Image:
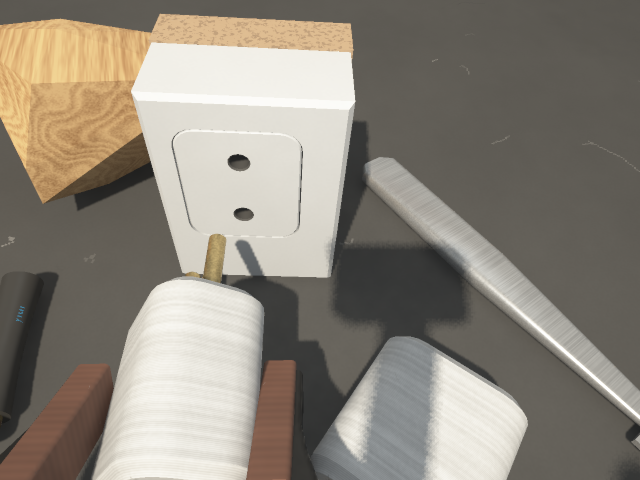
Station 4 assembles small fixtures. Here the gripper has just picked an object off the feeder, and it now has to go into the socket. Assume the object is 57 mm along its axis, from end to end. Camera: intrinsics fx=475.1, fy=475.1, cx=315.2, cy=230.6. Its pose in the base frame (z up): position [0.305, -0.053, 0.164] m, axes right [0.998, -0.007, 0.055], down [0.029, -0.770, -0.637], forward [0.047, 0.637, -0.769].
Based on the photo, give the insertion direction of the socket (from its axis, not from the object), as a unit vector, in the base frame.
[0.00, 1.00, 0.00]
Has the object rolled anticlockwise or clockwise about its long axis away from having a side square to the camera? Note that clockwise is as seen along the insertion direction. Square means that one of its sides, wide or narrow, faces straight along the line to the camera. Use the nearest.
clockwise
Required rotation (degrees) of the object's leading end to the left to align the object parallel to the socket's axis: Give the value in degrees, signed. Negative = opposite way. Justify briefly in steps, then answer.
Leading end at [204, 257]
50 mm back along its center line: [172, 459]
If it were straight, that would be at [168, 459]
The difference has a component of 3.9 px to the right
At about 5.17 px/mm, that's 3.9 / 5.17 = 0.8 mm
Its tail end leans asin(0.8 / 50) = 1° that way, so its leading end points to the left
So: -1
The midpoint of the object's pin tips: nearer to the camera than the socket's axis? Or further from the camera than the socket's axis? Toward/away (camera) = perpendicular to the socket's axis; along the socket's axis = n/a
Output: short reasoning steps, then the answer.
Leading end at [204, 257], socket at [241, 190]
Gap along the axis ≈ 11.6 mm
Pushed straight in, it lands at [210, 224]
Its miss has a component of 38.4 px further from the camera
Scale that way ≈ 2.45 px/mm
Offset = 38.4 / 2.45 = 15.7 mm
So: further
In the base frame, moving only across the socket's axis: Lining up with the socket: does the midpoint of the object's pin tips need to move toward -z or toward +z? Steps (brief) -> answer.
Move to the right ≈ 6.6 mm, along [0.98, 0.00, -0.19]
Move further from the camera ≈ -15.7 mm, along [-0.19, 0.00, -0.98]
z: 6.6 × -0.19 + -15.7 × -0.98 = 14.1 mm
So: +z
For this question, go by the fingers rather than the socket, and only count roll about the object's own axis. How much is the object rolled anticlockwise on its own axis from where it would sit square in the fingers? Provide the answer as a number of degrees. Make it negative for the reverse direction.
-30
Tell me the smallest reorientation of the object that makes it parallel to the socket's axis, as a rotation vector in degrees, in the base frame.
[0, 0, -1]
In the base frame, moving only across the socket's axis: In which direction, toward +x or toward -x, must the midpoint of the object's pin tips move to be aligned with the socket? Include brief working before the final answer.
Move to the right ≈ 6.6 mm, along [0.98, 0.00, -0.19]
Move further from the camera ≈ -15.7 mm, along [-0.19, 0.00, -0.98]
x: 6.6 × 0.98 + -15.7 × -0.19 = 9.5 mm
So: +x
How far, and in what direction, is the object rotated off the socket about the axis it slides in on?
27 degrees clockwise
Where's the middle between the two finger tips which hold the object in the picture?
[189, 384]
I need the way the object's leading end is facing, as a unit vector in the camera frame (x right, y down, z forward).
[-0.02, -0.77, 0.64]
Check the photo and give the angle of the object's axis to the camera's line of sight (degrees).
54 degrees
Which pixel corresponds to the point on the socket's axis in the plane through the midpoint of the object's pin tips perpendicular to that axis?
[236, 224]
